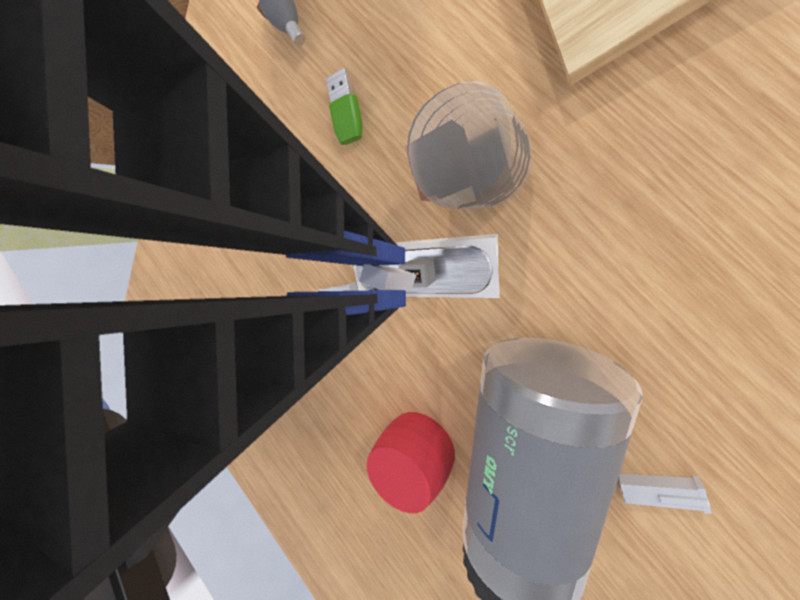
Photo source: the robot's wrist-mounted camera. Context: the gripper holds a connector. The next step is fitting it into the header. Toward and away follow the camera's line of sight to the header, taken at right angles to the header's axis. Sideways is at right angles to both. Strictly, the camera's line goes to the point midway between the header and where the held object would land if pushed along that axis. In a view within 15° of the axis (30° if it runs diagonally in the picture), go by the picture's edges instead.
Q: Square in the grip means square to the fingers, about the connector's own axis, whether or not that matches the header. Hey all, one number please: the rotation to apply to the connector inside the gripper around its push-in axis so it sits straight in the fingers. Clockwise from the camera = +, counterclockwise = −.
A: -20°
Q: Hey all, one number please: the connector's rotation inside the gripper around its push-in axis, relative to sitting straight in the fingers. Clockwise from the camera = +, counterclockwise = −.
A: 20°
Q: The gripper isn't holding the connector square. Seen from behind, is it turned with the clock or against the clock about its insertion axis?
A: It's turned with the clock.
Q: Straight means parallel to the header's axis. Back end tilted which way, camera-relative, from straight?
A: Toward the camera.
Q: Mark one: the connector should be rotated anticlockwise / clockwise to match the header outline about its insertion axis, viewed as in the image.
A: anticlockwise
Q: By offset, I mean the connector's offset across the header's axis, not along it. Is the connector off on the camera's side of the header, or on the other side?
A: the camera's side
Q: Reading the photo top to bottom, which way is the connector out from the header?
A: Toward the top
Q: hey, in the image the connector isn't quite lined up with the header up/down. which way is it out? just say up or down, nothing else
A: up
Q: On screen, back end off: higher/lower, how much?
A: Higher, 13°
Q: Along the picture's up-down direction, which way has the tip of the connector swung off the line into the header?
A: Downward
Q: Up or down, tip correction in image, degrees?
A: Up 13°
